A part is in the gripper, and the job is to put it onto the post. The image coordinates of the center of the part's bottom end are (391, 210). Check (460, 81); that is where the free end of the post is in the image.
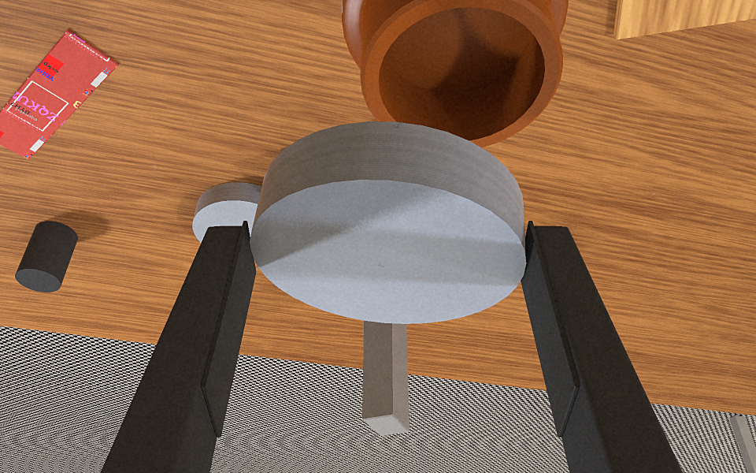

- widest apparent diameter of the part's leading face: 262 px
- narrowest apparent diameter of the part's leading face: 153 px
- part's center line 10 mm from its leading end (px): (387, 255)
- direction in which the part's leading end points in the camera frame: [0.09, -0.84, 0.53]
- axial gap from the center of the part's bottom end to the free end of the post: 32.8 mm
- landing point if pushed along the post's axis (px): (390, 97)
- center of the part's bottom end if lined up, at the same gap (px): (474, 195)
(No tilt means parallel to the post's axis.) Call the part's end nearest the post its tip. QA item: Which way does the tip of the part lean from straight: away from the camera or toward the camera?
The tip leans 4° toward the camera.
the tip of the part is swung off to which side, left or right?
right
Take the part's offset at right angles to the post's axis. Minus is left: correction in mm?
15.6 mm
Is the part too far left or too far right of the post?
left
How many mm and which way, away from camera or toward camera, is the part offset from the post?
2.5 mm away from the camera.
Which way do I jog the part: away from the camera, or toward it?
toward
